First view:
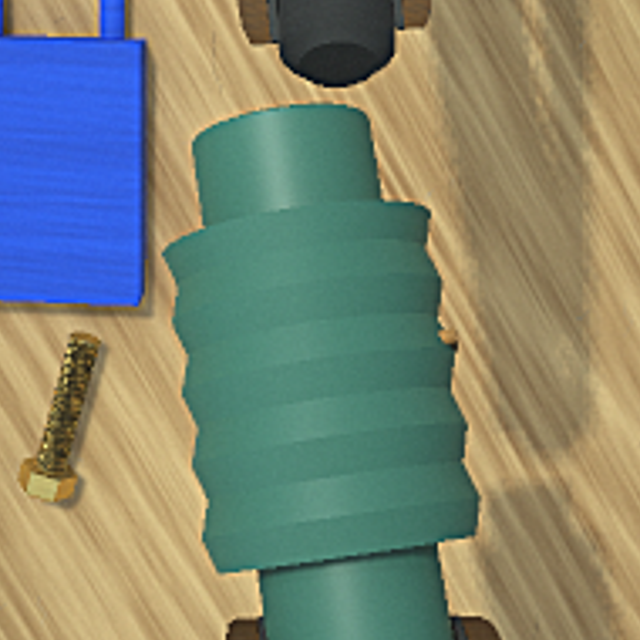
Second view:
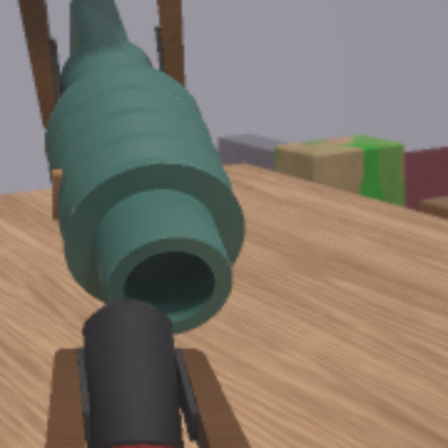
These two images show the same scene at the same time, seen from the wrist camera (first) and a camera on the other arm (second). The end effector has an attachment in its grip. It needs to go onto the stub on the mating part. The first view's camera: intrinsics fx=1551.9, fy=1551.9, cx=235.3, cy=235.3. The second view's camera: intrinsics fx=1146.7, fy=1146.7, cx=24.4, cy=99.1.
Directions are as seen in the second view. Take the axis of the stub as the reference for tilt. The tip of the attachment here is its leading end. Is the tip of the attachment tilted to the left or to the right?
The tip is tilted to the right.
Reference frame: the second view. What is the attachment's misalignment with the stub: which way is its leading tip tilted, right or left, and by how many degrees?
Right, 7 degrees
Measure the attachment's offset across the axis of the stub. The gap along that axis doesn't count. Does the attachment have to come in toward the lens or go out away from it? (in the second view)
in
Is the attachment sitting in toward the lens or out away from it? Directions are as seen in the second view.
out
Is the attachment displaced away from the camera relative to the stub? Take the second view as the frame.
Yes
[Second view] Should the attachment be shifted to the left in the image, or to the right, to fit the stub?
It should be shifted to the left.
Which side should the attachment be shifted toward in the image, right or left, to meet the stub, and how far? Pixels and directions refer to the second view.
Left, 6.1 mm
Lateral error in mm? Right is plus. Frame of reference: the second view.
6.1 mm
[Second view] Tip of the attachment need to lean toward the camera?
No
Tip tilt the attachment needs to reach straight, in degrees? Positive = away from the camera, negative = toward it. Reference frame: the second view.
+18°
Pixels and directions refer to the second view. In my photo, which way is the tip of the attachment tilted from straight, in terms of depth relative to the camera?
Toward the camera
